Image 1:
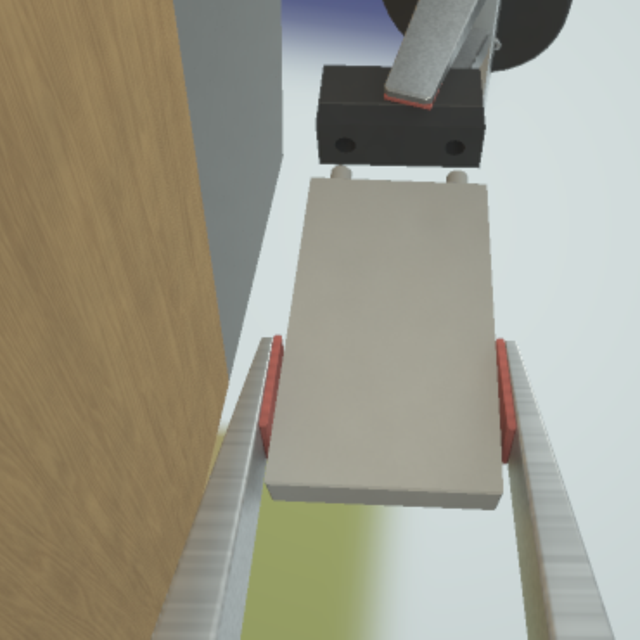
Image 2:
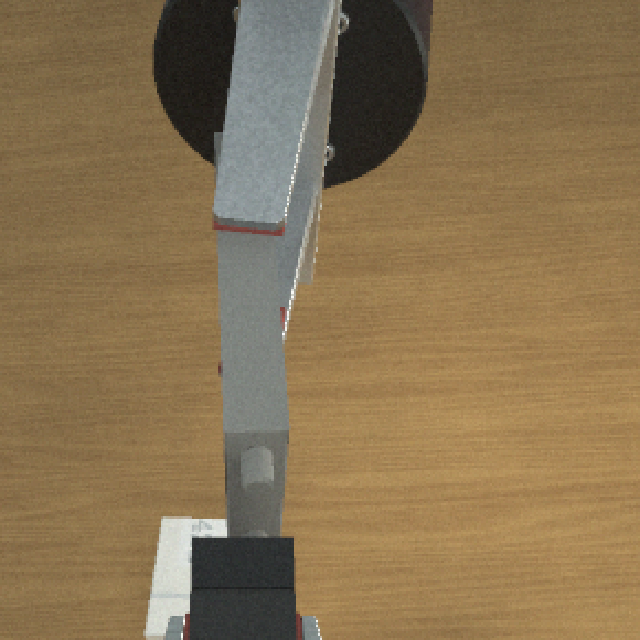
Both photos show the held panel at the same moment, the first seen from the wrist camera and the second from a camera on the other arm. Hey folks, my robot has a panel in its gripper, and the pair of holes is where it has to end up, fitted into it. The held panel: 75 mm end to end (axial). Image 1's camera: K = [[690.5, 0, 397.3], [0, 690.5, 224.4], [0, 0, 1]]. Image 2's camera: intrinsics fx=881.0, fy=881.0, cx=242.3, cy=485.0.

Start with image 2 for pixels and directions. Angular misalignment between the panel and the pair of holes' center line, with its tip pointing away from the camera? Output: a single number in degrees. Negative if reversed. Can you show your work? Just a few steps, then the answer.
Tip at [256, 530]
50 mm back along its center line: [245, 303]
If it were straight, that would be at [254, 300]
The difference has a component of 3.6 px farther from the camera
At about 3.45 px/mm, that's 3.6 / 3.45 = 1.0 mm
Its rear end leans asin(1.0 / 50) = 1° that way, so its tip points closer to the camera
So: -1
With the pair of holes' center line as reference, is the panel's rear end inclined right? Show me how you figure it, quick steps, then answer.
Tip at [256, 530]
50 mm back along its center line: [245, 303]
If it were straight, that would be at [254, 300]
The difference has a component of 9.5 px left
At about 5.13 px/mm, that's 9.5 / 5.13 = 1.9 mm
Its rear end leans asin(1.9 / 50) = 2° that way, so its tip points right
So: no
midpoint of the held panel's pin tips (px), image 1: [399, 173]
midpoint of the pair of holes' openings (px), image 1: [400, 146]
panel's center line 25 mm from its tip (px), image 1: [395, 258]
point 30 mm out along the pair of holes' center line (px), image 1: [398, 239]
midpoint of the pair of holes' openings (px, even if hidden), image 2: [242, 594]
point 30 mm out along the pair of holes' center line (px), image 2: [242, 436]
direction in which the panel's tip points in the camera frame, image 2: [0.04, 0.86, -0.51]
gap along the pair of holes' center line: 11.5 mm
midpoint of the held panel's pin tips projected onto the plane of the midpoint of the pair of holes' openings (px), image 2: [257, 594]
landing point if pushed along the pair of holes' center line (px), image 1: [400, 139]
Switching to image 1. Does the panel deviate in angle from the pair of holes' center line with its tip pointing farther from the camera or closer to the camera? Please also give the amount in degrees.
2° closer
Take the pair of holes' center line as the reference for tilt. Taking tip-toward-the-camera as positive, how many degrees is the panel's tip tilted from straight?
2 degrees
